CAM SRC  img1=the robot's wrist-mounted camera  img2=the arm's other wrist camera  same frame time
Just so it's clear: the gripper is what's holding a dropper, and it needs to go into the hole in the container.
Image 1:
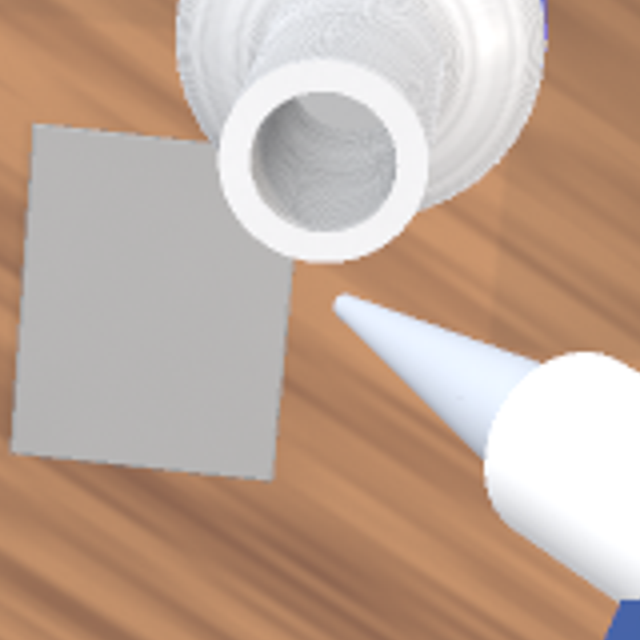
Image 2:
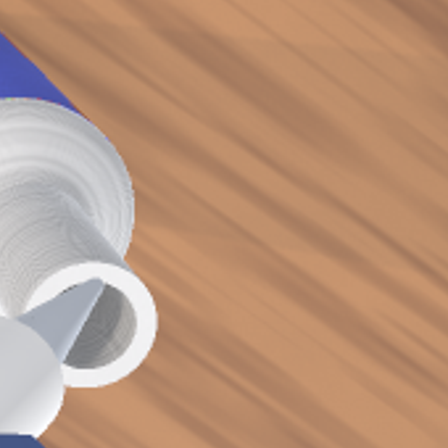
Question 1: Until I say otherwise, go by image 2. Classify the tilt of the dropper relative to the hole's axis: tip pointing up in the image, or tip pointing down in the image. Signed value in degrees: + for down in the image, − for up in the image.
+1
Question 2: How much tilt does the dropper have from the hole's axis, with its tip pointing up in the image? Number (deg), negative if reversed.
-1
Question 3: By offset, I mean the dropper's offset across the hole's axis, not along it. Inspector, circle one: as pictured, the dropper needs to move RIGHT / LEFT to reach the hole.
Right
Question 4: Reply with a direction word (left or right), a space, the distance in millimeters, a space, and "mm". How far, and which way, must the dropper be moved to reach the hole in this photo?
right 3 mm
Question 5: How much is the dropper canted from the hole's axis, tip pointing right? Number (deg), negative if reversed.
+32
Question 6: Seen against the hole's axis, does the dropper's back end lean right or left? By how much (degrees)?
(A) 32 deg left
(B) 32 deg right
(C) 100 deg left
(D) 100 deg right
A
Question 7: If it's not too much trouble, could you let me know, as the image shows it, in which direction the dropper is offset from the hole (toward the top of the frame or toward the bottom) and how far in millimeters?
Toward the top of the frame, 11 mm
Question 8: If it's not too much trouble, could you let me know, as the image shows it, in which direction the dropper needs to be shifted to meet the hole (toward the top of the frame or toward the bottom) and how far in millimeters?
Toward the bottom of the frame, 11 mm
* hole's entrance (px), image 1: (323, 162)
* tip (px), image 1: (344, 305)
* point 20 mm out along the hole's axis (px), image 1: (303, 226)
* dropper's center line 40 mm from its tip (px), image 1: (584, 456)
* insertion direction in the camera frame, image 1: [0.00, -0.24, 0.97]
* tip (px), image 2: (96, 284)
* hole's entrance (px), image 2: (89, 325)
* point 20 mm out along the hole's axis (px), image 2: (128, 383)
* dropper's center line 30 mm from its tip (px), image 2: (22, 356)
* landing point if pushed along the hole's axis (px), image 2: (76, 258)
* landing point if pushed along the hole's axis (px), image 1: (352, 268)
